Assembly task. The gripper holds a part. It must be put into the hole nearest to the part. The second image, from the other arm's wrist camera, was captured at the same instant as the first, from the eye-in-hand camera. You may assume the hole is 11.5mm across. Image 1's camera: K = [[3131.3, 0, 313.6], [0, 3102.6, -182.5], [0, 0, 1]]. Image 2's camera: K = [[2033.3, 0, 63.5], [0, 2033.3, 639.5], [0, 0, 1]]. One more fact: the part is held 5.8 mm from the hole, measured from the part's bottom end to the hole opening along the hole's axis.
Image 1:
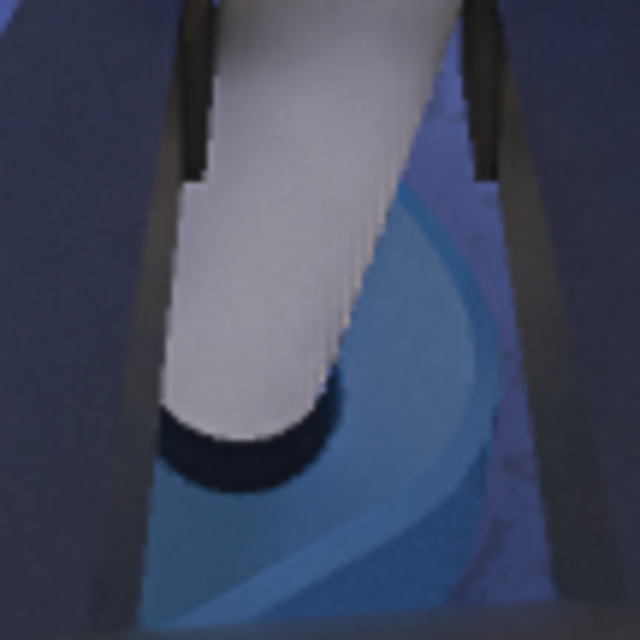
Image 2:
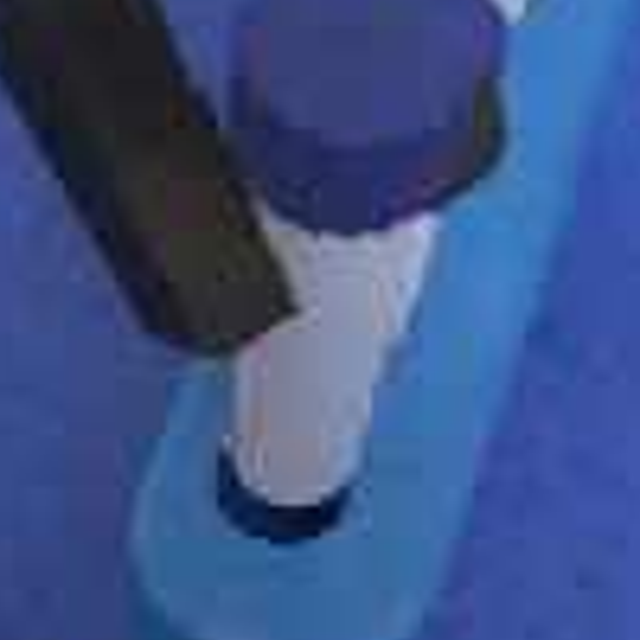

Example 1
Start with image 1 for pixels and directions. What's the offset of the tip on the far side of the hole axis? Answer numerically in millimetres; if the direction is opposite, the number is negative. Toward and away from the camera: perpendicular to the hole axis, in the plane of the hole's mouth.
0.2
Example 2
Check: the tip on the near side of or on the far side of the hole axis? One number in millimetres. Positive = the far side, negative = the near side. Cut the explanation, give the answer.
0.2
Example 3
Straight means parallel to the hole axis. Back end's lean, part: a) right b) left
a
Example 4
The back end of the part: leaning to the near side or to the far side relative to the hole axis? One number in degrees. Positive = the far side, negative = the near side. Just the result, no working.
4
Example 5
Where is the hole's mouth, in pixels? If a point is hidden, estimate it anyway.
[239, 394]
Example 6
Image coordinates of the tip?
[234, 357]
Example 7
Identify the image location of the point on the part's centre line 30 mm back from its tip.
[308, 106]
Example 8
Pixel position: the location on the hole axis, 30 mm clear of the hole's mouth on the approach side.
[223, 203]
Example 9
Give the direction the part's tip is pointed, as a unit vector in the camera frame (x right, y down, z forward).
[-0.14, 0.55, 0.83]
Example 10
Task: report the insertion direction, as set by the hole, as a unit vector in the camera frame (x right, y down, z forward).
[0.01, 0.48, 0.88]
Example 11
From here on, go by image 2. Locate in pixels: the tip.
[292, 448]
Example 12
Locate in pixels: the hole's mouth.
[282, 481]
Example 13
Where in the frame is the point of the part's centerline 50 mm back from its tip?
[342, 148]
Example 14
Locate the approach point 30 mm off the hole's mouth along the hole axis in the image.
[326, 279]
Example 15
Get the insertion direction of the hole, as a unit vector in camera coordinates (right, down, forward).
[-0.01, 0.40, 0.91]
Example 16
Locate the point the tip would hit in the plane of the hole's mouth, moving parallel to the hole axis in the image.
[285, 482]
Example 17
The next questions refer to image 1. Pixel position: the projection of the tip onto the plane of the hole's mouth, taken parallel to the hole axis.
[237, 390]
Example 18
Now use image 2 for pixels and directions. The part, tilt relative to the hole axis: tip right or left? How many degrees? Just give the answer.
right, 1 deg
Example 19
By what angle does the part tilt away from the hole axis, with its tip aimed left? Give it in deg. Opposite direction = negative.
-1
